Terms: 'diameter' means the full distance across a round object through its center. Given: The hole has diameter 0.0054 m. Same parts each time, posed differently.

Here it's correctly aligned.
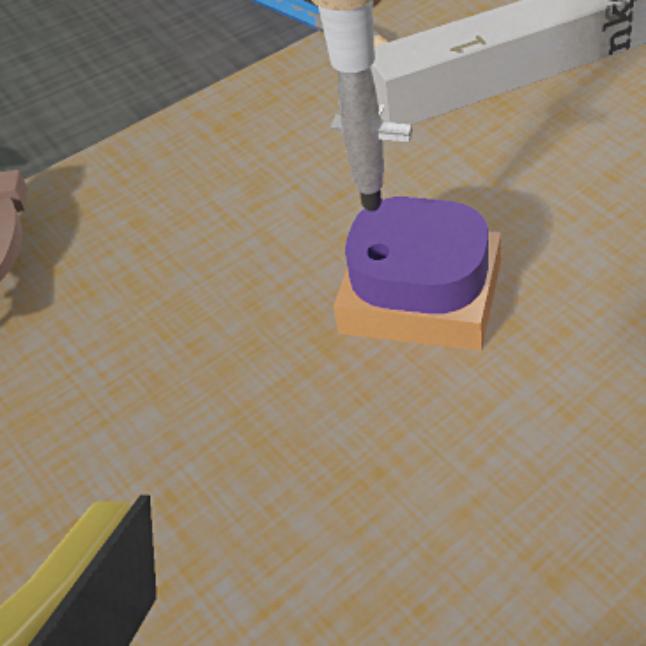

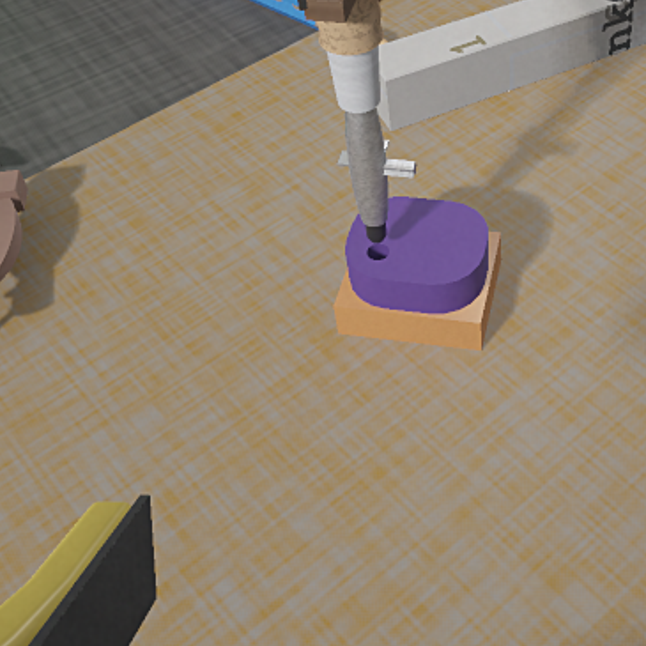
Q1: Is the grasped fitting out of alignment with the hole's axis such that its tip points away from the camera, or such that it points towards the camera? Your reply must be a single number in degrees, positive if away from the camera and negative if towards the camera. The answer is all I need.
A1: 0
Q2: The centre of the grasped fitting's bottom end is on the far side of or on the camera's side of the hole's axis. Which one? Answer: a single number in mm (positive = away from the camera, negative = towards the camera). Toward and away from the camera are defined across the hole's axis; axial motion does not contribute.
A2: 0
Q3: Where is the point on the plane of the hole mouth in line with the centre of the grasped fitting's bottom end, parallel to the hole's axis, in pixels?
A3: (378, 251)
